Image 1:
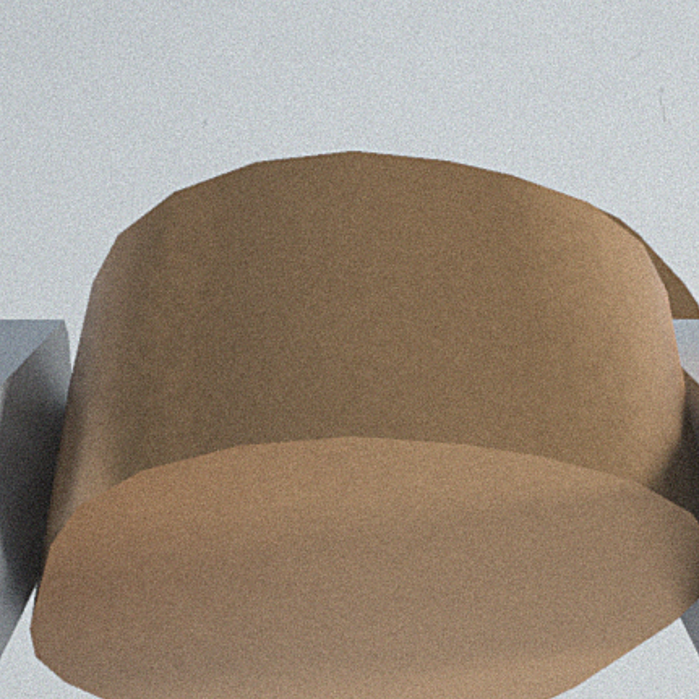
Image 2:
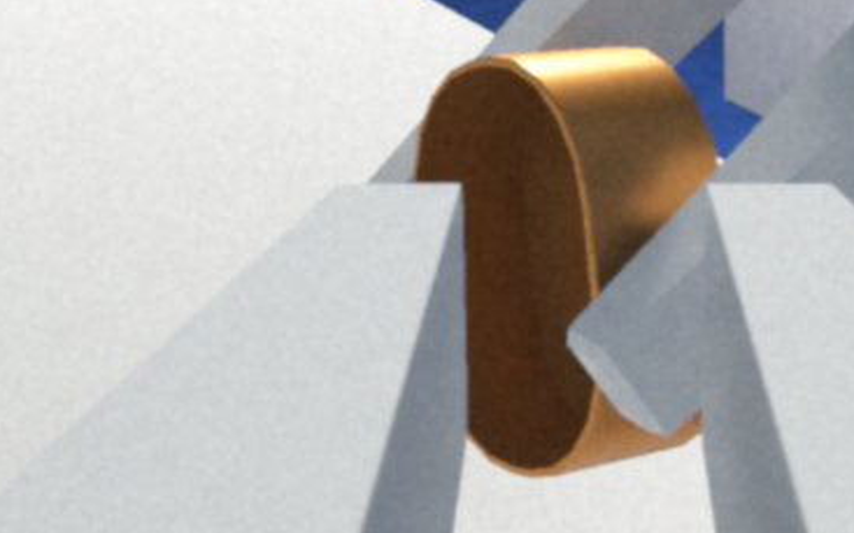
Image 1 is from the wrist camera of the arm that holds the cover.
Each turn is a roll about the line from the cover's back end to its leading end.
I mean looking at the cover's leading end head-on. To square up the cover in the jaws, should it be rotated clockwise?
Yes

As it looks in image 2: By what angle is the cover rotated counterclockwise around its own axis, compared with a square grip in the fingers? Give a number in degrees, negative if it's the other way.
18

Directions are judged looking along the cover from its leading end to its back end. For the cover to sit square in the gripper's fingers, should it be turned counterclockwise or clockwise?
Clockwise

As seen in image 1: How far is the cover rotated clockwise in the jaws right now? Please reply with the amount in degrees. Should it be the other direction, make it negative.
18
